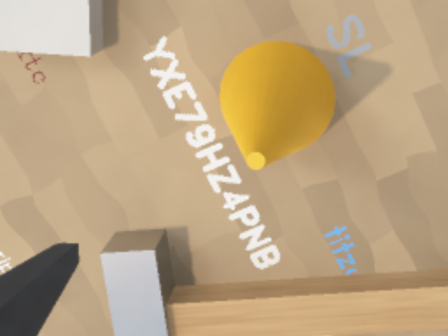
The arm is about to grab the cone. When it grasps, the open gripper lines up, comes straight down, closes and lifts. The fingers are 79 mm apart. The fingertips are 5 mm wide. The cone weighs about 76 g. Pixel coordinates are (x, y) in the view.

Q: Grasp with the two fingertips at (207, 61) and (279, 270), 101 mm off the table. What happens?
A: The fingers miss it, and close on air.
